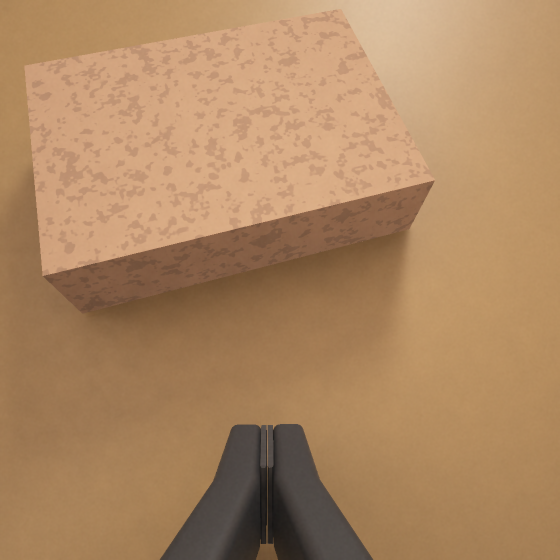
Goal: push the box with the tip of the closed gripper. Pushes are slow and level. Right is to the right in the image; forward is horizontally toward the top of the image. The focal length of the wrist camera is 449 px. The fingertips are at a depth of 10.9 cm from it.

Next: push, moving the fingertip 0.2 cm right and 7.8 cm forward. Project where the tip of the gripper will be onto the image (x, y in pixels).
[277, 195]

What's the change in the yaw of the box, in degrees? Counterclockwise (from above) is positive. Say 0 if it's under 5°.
12
